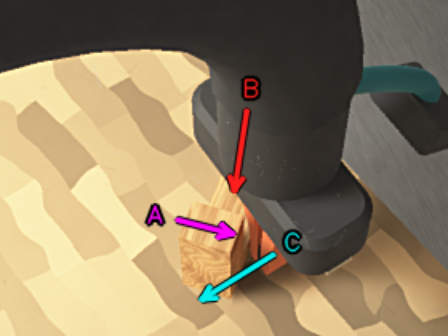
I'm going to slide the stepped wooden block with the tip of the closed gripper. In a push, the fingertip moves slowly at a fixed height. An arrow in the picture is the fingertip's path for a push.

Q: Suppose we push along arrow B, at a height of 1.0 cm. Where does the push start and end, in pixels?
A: From [246, 110] to [234, 190]

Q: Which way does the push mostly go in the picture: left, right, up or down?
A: down

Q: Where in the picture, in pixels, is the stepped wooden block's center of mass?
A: [220, 237]

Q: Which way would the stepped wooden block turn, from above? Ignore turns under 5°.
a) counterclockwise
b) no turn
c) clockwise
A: b
